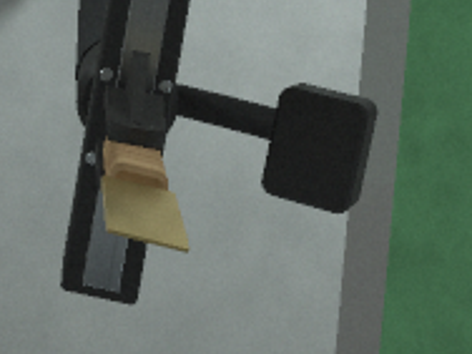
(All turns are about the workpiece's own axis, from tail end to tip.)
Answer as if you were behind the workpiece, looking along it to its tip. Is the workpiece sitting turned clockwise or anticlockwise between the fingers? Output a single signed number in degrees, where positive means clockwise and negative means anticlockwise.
-3
